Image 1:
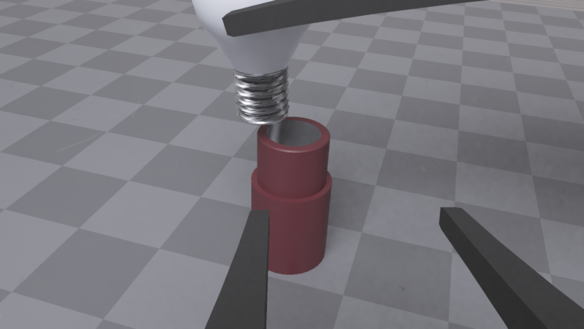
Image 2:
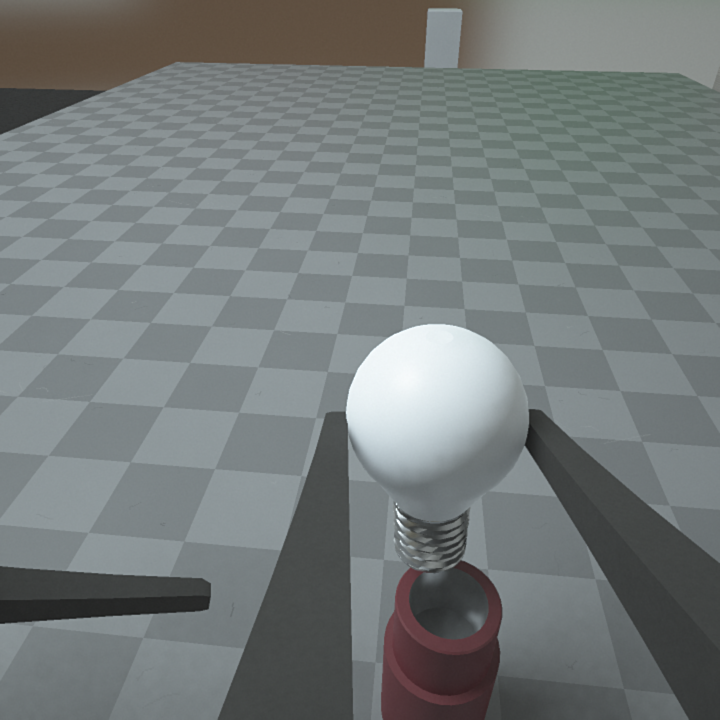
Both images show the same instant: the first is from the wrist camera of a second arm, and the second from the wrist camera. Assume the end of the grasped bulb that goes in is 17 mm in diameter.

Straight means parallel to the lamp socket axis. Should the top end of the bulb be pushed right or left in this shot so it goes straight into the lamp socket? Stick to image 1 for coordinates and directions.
Right.

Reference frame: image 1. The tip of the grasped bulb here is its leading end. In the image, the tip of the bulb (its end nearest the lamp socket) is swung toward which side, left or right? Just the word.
right

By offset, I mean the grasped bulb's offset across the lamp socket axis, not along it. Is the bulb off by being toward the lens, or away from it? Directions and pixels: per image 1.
Toward the lens, 1.9 mm.

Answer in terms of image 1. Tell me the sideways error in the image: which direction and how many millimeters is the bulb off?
Left, 10.0 mm

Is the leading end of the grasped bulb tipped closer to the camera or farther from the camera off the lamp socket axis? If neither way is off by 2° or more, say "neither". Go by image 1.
neither

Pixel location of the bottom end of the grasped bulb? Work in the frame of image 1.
(263, 113)

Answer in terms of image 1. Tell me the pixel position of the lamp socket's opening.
(293, 132)

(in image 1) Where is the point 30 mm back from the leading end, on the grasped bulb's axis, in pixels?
(257, 19)

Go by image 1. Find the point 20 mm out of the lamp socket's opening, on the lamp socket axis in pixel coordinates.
(296, 75)

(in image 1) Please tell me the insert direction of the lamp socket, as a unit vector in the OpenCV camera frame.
[-0.04, 0.85, 0.53]

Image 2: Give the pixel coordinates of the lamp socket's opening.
(448, 601)

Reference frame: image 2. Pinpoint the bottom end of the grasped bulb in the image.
(429, 544)

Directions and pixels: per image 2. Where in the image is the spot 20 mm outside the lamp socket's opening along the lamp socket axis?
(457, 544)

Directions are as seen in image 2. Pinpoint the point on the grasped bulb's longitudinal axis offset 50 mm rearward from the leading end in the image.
(438, 362)

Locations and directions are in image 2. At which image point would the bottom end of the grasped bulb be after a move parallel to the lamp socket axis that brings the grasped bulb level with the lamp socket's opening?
(427, 564)

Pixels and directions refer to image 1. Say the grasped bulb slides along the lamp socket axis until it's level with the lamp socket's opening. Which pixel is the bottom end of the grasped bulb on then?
(262, 134)
